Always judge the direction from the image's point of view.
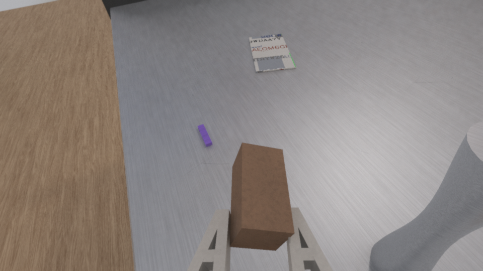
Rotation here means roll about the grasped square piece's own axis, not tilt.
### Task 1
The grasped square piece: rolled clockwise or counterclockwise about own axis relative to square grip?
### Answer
clockwise
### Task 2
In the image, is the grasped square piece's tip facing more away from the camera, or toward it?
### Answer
away
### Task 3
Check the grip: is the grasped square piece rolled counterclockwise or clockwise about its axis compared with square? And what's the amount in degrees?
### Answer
clockwise, 19.6 degrees
